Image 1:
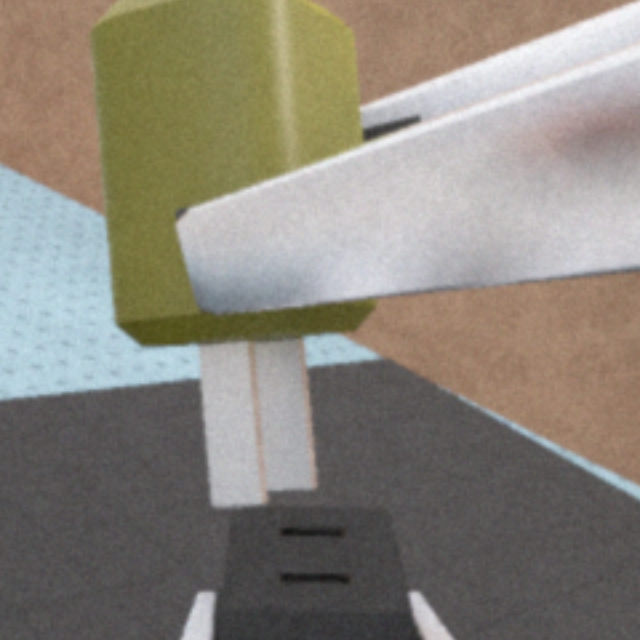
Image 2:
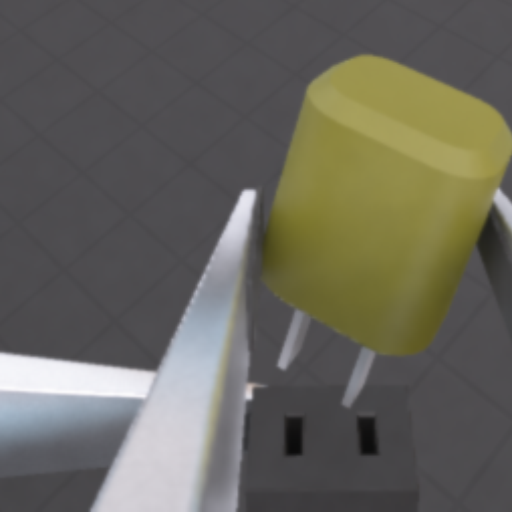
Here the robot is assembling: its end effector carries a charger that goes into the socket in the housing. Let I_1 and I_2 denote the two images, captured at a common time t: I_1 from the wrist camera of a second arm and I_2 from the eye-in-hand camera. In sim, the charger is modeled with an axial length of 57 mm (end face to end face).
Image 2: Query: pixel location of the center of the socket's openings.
(331, 433)
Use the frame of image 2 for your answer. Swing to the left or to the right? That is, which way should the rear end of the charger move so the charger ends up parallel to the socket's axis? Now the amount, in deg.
left, 15.9 degrees
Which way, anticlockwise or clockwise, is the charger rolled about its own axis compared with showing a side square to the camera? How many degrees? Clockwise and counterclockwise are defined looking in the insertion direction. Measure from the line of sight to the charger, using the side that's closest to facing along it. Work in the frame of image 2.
clockwise, 11.0 degrees
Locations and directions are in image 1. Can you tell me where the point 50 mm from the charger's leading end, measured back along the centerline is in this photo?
(229, 69)
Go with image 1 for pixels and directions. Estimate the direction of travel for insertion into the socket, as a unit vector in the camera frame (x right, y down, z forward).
[0.00, 0.97, 0.26]
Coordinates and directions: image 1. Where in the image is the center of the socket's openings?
(313, 552)
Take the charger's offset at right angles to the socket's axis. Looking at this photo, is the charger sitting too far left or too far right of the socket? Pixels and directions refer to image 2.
It's sitting too far left.
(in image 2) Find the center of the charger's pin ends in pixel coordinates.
(319, 377)
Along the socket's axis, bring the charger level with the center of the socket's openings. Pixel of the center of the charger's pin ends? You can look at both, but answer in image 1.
(266, 558)
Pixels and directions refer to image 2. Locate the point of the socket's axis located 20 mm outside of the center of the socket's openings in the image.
(330, 352)
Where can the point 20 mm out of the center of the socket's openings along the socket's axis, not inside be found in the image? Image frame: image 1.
(316, 390)
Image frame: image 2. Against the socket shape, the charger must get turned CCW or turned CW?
CCW
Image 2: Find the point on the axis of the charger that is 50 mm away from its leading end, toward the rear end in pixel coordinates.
(404, 136)
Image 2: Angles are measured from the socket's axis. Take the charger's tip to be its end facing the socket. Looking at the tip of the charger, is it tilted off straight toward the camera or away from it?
Toward
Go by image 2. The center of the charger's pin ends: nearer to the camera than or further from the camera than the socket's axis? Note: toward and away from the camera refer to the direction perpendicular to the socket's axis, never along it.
further
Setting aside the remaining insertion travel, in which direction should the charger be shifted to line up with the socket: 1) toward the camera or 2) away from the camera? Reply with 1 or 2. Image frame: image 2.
1
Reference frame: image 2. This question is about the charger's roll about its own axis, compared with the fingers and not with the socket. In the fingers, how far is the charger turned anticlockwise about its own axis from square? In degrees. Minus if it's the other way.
-26.2
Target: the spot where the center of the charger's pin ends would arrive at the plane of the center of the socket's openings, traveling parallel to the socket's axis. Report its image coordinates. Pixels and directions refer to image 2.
(320, 406)
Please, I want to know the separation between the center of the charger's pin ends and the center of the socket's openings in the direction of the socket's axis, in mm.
7.4 mm
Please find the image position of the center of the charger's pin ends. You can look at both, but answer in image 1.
(266, 499)
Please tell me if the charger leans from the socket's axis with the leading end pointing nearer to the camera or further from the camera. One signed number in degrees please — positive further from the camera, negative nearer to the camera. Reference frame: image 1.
-15.9
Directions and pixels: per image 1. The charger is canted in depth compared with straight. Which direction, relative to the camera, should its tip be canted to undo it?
Away from the camera
